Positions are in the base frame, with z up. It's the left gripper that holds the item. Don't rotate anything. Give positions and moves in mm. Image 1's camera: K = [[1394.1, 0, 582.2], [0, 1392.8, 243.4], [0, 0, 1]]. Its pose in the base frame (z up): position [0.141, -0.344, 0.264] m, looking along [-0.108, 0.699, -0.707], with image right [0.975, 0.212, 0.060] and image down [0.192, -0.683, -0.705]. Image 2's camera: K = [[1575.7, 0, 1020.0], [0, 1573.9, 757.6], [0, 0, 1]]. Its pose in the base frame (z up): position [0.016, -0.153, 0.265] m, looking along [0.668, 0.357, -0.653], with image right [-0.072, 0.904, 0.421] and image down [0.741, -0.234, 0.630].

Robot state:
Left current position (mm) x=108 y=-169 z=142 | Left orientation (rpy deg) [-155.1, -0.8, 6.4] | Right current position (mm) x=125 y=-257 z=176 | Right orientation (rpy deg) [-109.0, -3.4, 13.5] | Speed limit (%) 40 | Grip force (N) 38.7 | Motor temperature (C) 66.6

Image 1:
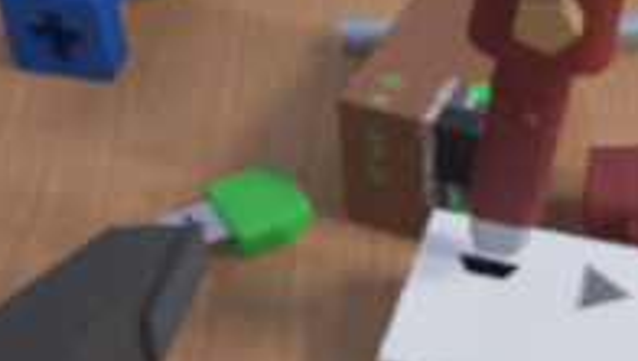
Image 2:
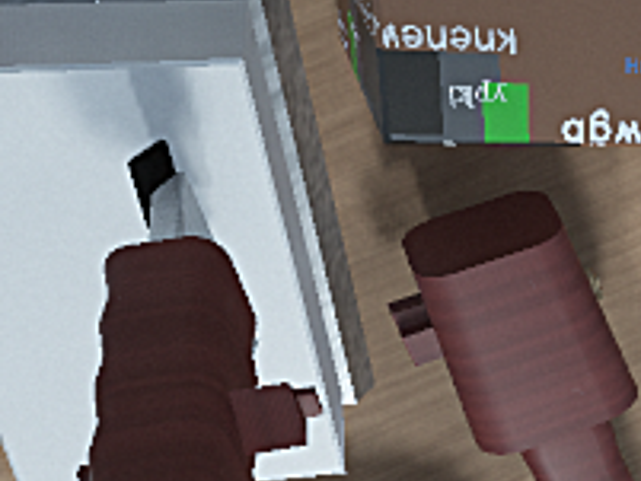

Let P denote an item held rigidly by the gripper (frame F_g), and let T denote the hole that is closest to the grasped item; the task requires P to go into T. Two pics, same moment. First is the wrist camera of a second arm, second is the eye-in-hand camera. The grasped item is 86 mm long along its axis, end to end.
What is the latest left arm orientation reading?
[-155.1, -0.8, 6.4]

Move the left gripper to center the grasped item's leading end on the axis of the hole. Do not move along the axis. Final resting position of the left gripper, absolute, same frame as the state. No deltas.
x=107 y=-171 z=142

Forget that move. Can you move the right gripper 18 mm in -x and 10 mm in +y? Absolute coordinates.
x=107 y=-247 z=176
